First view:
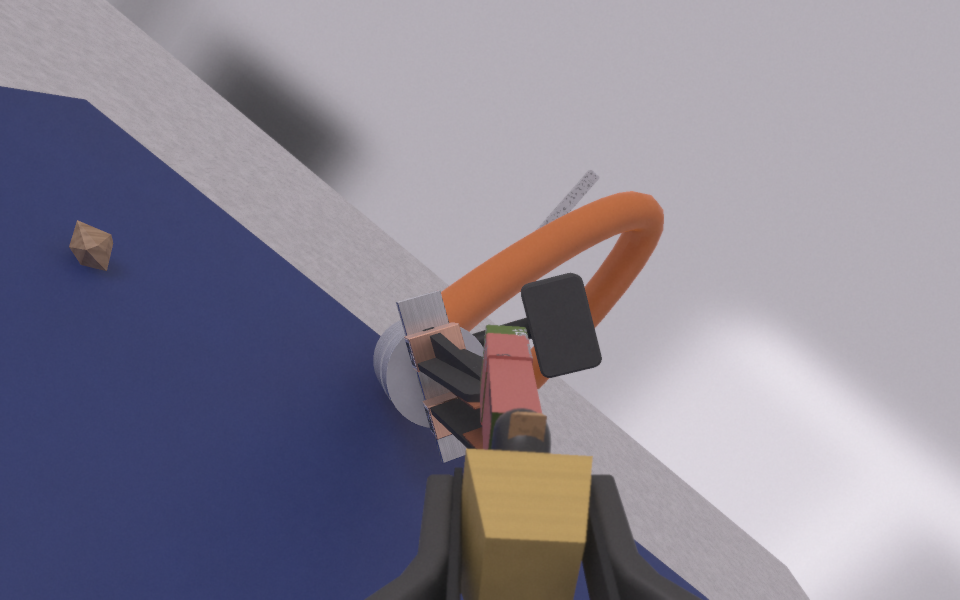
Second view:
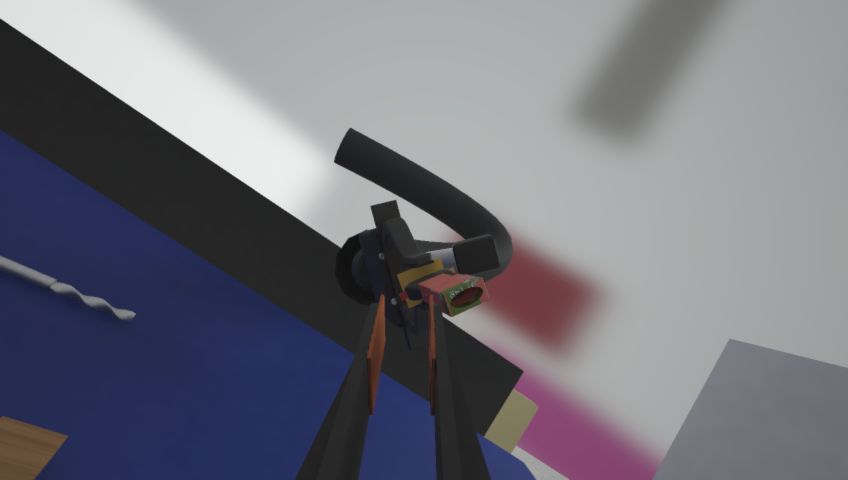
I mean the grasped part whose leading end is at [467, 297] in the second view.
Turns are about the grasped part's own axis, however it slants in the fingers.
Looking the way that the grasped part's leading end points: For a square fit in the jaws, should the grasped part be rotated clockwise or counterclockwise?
Counterclockwise
